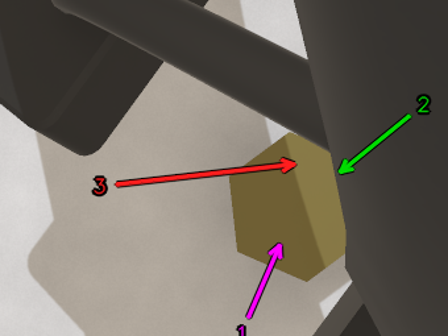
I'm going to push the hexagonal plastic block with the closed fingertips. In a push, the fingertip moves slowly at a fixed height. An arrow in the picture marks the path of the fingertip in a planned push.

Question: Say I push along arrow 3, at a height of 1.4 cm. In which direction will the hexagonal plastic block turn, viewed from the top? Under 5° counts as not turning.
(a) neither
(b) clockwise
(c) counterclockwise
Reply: b

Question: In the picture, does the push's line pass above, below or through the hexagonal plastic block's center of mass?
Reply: Above it

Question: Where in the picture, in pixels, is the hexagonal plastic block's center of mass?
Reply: (297, 207)
